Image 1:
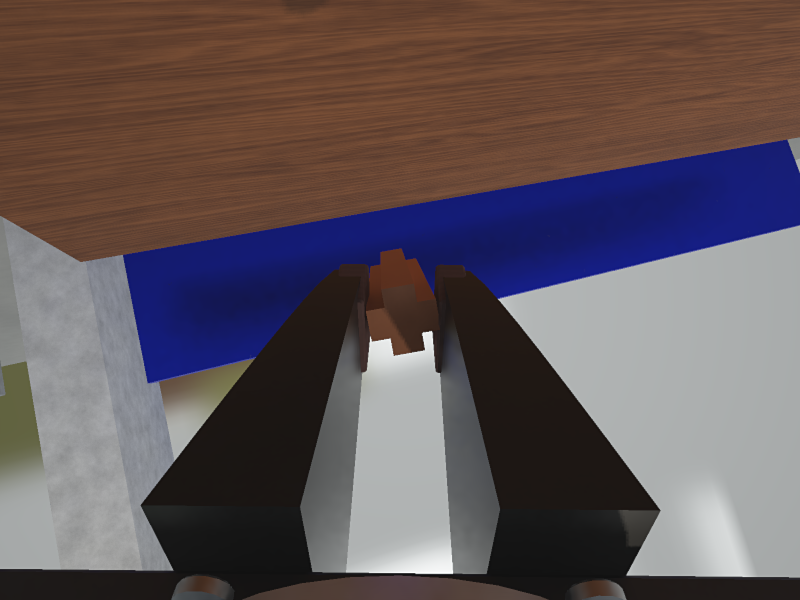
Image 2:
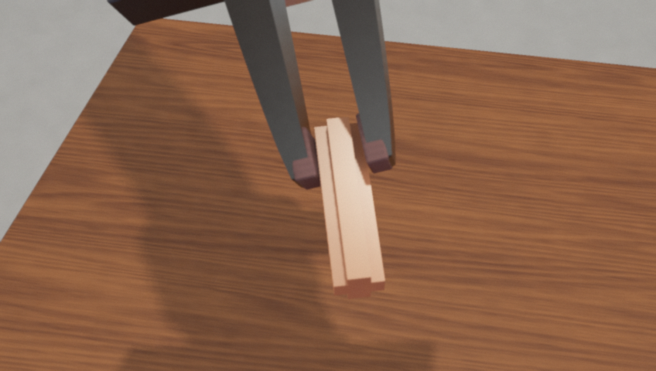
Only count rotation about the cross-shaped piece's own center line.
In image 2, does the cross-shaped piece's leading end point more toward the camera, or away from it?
Toward
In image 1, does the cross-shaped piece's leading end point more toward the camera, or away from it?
Away
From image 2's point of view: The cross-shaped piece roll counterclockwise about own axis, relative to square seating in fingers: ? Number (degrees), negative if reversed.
-10.2
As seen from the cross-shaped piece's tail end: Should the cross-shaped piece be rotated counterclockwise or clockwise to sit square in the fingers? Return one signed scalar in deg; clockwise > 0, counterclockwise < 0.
+10.2
